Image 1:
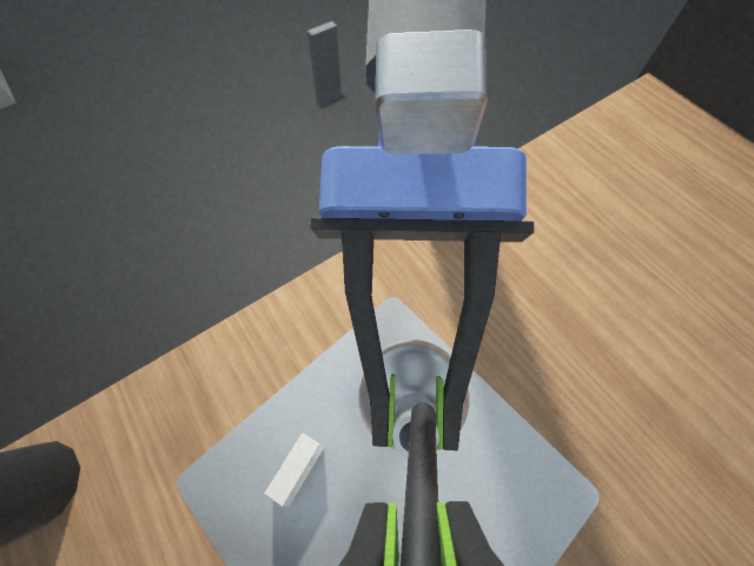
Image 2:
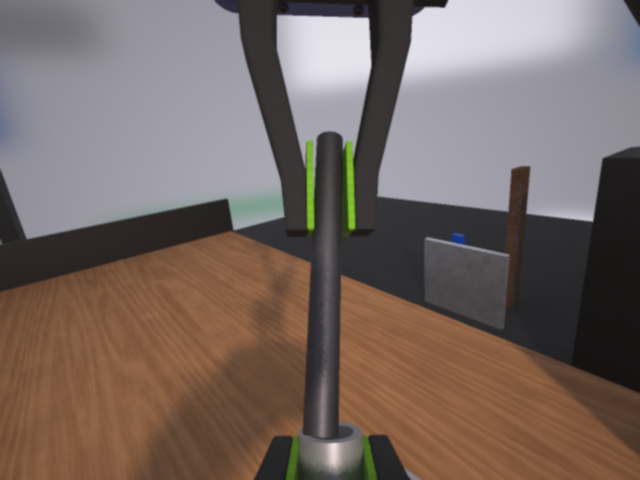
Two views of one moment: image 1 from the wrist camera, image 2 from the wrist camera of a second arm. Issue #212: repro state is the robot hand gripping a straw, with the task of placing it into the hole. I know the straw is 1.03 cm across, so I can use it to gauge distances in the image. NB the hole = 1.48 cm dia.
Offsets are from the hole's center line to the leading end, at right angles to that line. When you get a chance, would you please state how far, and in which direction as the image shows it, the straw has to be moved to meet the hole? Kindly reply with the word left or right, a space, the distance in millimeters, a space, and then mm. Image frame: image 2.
right 3 mm

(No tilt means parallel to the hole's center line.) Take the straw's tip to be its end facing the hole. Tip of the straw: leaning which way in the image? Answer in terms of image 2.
Left

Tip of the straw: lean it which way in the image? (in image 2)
Right

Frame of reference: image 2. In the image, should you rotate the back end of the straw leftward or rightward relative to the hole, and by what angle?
Leftward, 3°

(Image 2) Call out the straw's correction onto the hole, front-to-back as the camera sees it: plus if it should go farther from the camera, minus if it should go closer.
+12 mm

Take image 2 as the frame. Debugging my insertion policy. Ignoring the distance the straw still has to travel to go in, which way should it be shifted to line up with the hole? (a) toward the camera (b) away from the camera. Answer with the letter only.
b

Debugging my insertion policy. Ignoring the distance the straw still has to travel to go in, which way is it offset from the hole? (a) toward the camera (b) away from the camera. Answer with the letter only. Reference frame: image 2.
a

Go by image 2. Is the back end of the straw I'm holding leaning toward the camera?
No.

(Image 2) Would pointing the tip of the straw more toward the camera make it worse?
Yes

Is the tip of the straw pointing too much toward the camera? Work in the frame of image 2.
Yes
